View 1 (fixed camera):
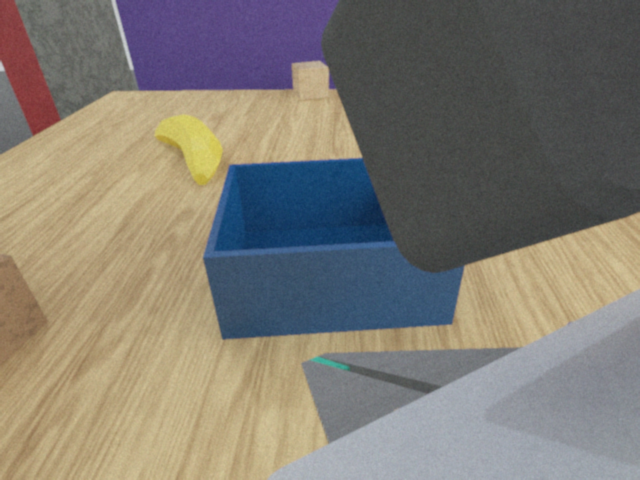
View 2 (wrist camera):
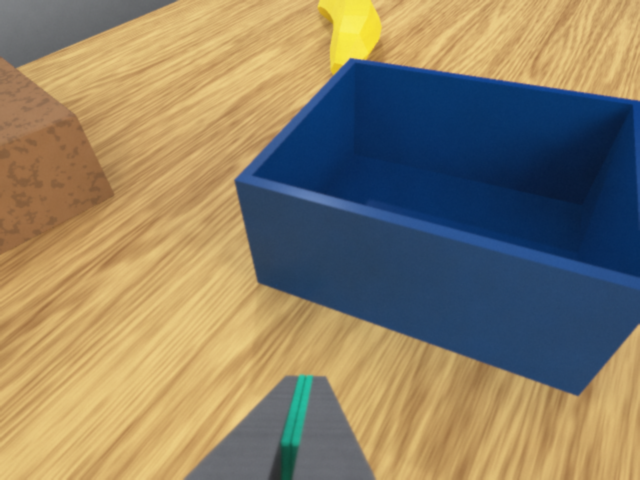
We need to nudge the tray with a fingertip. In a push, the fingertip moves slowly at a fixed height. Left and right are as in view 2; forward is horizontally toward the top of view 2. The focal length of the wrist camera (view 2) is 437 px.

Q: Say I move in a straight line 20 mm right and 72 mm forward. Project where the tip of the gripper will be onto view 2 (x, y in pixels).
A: [364, 206]

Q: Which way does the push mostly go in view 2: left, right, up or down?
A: up

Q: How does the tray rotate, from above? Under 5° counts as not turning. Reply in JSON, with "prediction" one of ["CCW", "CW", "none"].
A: {"prediction": "CW"}
